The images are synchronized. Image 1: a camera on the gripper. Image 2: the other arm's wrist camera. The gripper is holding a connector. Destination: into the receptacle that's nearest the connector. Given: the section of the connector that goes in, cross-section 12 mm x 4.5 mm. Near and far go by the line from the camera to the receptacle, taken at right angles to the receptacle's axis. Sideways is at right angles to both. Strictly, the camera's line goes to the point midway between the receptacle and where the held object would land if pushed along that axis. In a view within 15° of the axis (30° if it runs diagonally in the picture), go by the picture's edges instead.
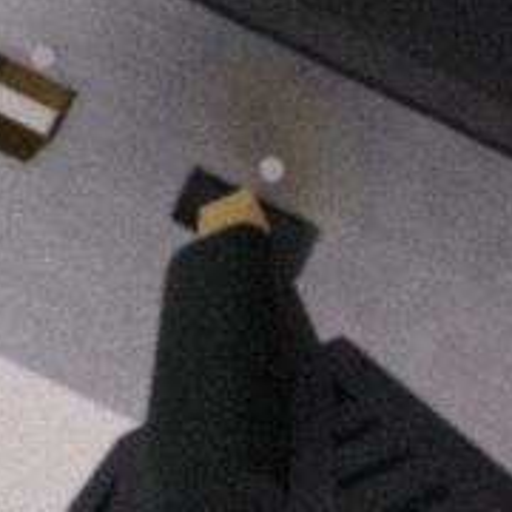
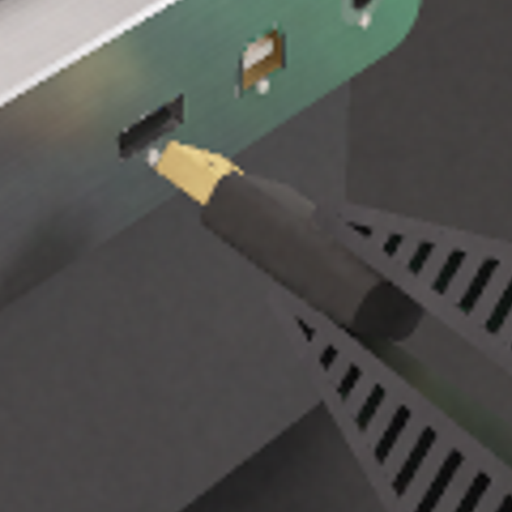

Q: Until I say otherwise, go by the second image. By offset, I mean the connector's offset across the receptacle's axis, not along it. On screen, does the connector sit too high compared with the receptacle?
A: No

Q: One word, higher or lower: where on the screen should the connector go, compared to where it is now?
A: higher

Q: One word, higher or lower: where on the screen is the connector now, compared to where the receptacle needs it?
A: lower

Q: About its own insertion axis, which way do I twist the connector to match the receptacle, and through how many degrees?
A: Counterclockwise, through 41 degrees.

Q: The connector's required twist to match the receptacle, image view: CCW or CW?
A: CCW

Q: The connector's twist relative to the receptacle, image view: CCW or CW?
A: CW

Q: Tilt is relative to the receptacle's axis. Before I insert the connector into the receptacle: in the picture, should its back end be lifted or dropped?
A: Lifted

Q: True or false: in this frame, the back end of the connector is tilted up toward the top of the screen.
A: False

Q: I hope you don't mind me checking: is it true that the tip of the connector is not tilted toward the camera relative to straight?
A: Yes
